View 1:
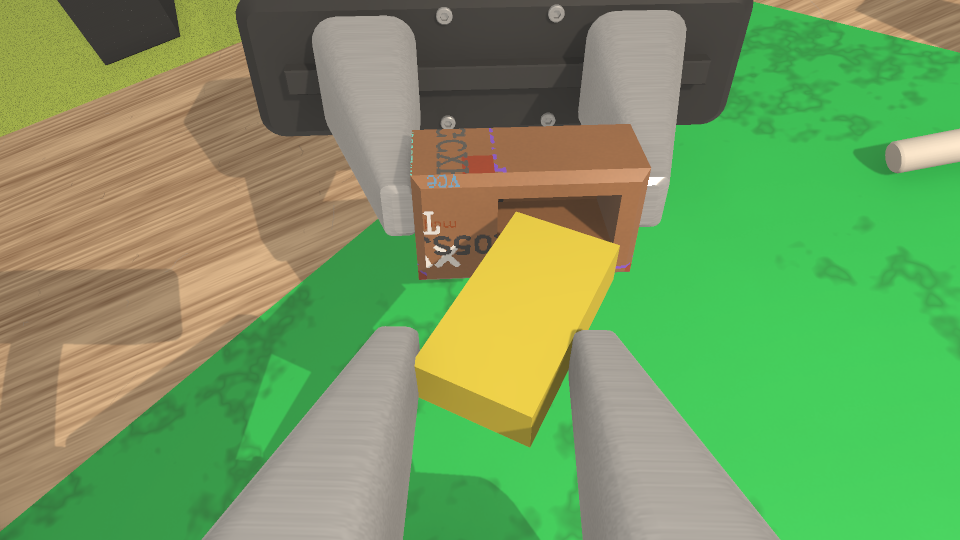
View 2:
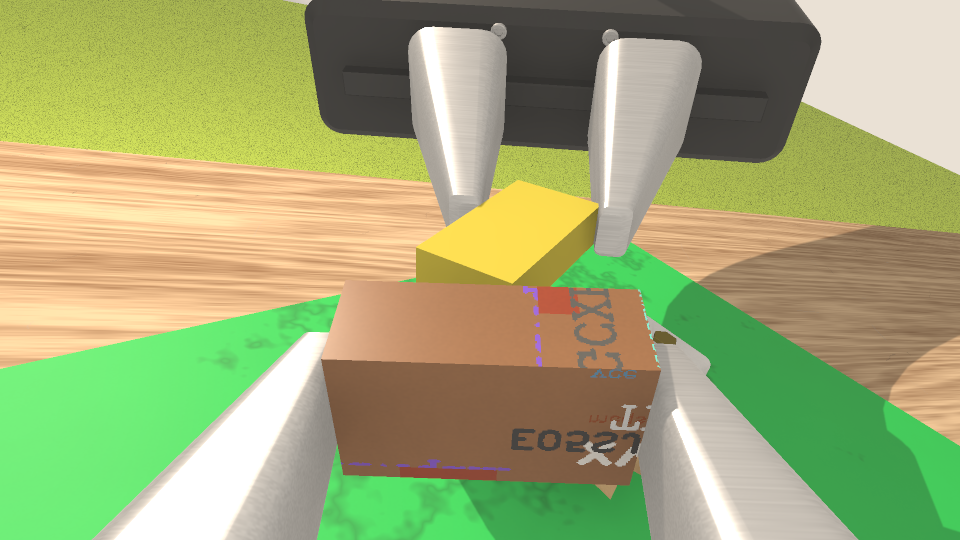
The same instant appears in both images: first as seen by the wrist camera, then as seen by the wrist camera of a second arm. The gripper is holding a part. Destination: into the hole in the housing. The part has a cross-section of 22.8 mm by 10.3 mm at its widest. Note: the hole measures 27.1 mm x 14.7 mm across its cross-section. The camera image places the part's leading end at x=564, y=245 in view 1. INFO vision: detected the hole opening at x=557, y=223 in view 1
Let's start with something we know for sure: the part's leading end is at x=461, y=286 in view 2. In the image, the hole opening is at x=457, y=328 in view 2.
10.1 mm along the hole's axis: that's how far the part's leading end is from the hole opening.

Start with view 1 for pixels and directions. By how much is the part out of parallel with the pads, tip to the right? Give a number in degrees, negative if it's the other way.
25.7
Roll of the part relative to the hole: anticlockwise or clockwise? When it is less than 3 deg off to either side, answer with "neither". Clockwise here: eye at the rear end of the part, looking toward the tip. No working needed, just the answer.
neither
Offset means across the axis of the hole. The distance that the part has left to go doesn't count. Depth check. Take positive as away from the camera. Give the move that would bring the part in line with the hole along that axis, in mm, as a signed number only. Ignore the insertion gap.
+2
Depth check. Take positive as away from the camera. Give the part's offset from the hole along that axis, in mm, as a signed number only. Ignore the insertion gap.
-2
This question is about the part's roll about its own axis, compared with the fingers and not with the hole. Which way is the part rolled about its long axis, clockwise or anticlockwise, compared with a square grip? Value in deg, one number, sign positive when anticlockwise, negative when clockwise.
1.2
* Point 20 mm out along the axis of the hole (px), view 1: x=572, y=284
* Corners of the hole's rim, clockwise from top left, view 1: x=498, y=199, x=622, y=194, x=612, y=246, x=496, y=251
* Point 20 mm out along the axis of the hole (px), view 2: x=463, y=264
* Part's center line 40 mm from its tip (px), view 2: x=551, y=214
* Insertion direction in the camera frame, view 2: [-0.03, 0.62, -0.79]
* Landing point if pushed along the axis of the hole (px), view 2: x=458, y=320
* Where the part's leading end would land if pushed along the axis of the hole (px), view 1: x=557, y=216
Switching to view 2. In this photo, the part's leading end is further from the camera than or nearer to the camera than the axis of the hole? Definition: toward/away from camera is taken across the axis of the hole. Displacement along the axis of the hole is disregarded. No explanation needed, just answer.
Nearer
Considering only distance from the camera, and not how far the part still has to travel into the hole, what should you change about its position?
Move it farther from the camera
